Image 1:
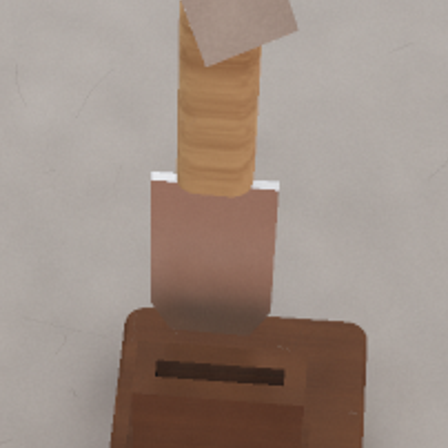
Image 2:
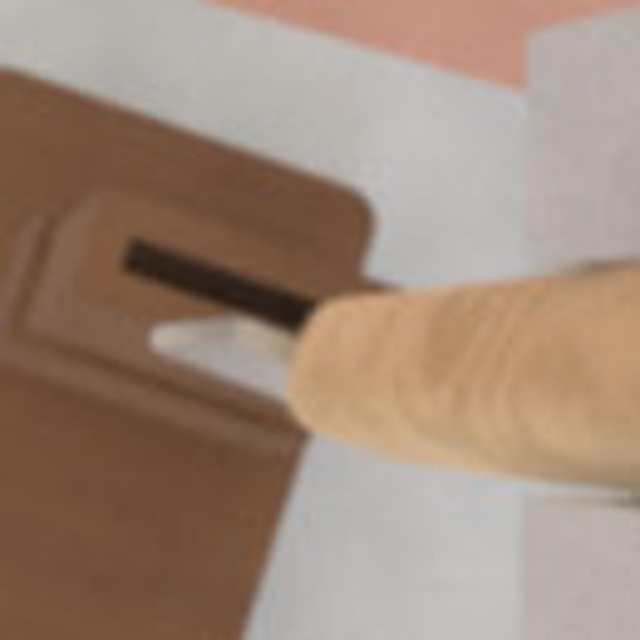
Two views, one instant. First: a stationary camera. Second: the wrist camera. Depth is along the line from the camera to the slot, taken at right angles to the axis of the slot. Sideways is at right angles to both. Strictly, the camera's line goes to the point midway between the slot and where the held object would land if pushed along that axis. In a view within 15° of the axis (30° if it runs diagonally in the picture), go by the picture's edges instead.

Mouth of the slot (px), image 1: (220, 373)
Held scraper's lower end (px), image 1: (210, 330)
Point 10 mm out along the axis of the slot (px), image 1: (221, 344)
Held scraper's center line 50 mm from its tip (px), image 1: (216, 149)
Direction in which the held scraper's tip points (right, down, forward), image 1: [0.01, 0.63, 0.78]
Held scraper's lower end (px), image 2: (243, 379)
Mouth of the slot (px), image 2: (240, 293)
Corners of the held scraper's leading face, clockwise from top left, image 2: (174, 347), (317, 401), (313, 411), (170, 356)
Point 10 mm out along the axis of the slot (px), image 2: (268, 279)
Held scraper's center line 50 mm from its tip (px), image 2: (401, 380)
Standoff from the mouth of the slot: 1.8 mm
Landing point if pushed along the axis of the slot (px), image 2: (239, 380)
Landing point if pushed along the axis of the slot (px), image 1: (209, 335)

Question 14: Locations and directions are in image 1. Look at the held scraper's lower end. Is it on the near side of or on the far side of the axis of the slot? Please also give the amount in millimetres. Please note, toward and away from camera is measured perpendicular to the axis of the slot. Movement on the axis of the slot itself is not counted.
Far side, 8.9 mm

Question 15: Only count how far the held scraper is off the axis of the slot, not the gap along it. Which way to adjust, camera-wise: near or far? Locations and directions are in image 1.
Near.

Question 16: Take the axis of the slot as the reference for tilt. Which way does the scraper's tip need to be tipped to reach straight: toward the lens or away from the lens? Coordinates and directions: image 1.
Away from the lens, by 6°.

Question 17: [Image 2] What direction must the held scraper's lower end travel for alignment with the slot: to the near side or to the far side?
Far side

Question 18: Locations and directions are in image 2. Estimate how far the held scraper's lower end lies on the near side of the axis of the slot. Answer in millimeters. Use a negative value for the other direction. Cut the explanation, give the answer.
4.0

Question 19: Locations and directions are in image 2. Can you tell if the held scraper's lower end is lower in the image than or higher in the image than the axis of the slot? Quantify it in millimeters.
Lower, 8.3 mm

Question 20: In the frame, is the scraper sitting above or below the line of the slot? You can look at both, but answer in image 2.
Below
